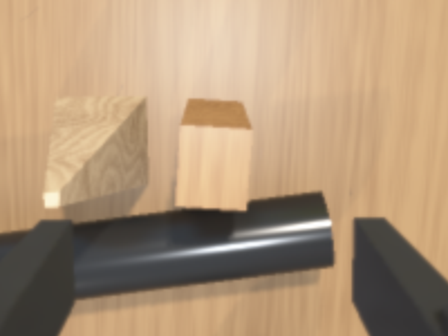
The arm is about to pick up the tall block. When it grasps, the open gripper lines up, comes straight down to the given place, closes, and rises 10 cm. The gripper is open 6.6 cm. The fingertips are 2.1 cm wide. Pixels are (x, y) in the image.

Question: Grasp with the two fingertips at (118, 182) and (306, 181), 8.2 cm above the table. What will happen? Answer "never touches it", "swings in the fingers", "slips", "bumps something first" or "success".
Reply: never touches it
